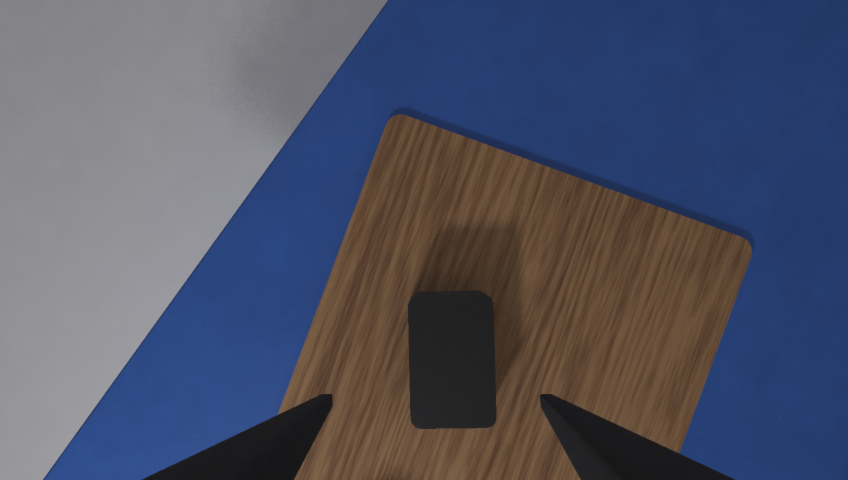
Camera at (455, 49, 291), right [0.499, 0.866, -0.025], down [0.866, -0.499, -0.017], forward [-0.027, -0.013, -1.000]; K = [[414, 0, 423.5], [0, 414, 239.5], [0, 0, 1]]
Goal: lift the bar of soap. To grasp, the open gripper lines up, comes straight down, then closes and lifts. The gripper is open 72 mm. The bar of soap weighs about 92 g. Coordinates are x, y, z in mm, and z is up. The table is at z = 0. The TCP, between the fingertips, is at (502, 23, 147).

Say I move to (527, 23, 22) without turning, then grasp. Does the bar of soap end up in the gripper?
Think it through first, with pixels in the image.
Open fingertips: (398, 364) and (509, 363)
Their height above the table: 22 mm
Way in: clear.
The fingers overlap it by 3 mm from their tips.
Width at the pads: 54 mm
Once gripped, the pads press on it head-on.
Weight: about 92 g
Center of mass: (451, 356), 2 mm horizontally from the middle of where it's gripped
The pads can hold that.
Answer: Yes
